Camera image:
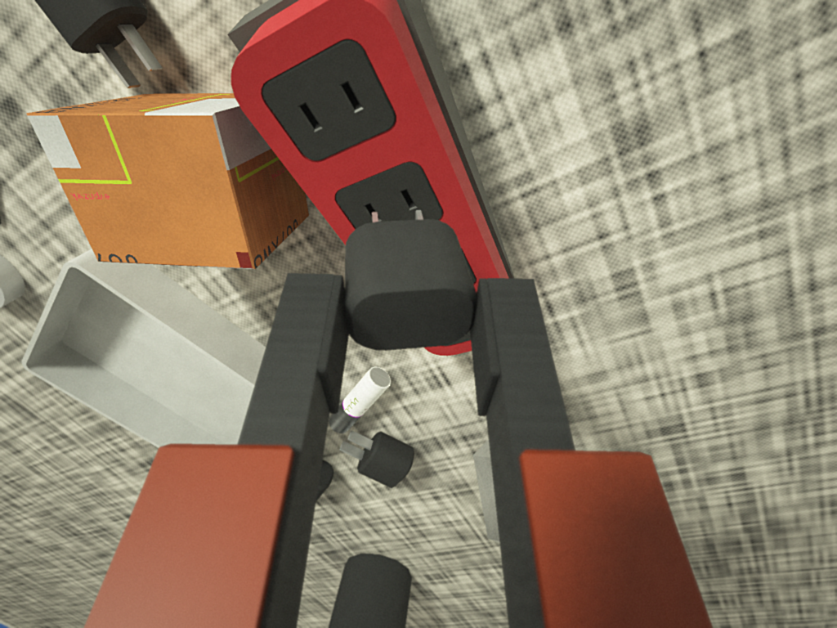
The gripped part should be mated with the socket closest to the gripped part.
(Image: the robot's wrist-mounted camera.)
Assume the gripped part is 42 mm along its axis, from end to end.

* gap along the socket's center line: 10.6 mm
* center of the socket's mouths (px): [390, 206]
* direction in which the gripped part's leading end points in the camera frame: [-0.12, -0.69, 0.72]
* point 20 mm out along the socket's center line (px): [386, 249]

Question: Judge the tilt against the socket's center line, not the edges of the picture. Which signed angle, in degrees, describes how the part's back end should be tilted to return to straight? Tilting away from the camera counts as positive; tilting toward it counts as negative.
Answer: +6.8°

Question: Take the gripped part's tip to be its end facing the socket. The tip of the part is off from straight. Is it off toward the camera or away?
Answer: away

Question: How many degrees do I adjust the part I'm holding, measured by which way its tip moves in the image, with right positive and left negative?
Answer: 6.8°

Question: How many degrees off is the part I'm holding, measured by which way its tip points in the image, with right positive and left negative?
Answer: -6.8°

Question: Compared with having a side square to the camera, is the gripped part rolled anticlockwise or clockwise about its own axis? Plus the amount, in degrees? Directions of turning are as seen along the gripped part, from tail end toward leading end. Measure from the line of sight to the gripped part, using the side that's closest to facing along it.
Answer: clockwise, 7.3°

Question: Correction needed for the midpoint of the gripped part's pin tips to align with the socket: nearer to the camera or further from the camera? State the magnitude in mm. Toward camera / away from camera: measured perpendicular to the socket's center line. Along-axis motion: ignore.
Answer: further, 3.3 mm

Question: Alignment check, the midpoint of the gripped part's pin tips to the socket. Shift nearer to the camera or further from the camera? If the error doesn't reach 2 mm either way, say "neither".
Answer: further
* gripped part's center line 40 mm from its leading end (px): [412, 314]
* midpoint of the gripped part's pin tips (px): [396, 220]

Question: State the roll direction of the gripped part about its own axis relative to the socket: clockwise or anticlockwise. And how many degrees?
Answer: clockwise, 25.9°
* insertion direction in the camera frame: [0.01, -0.76, 0.64]
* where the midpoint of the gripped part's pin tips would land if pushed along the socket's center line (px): [397, 198]
